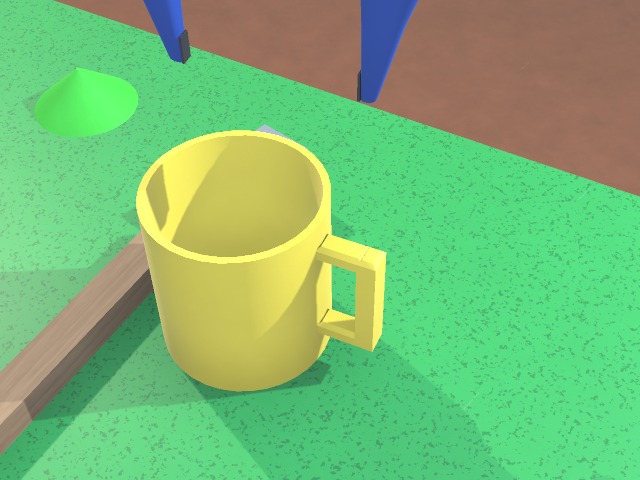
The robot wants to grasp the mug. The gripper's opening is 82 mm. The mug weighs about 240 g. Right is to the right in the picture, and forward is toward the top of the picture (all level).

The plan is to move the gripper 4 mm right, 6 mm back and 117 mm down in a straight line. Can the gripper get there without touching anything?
No.
